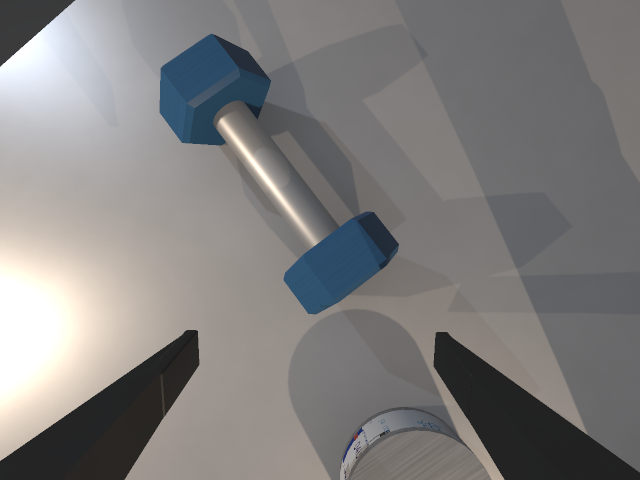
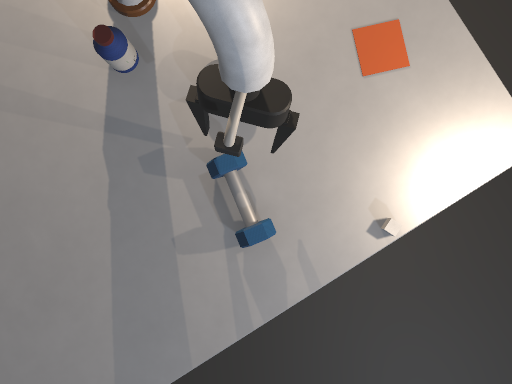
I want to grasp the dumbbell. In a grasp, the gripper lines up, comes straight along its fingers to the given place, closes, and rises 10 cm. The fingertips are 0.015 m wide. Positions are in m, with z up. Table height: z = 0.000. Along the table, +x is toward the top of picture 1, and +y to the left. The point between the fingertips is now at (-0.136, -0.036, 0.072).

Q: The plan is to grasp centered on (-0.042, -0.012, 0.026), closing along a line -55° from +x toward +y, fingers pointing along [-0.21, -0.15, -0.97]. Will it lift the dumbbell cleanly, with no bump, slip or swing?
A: Yes.
